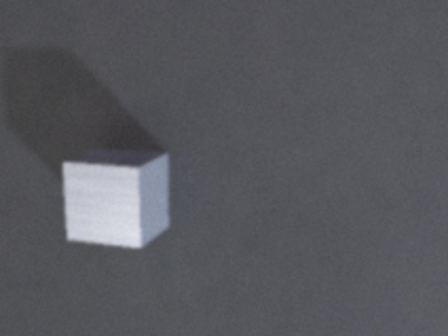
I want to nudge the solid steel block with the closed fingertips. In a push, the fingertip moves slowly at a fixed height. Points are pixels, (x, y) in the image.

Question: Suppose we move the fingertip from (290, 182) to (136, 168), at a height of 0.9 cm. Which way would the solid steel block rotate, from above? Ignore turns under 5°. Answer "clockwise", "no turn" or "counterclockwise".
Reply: counterclockwise
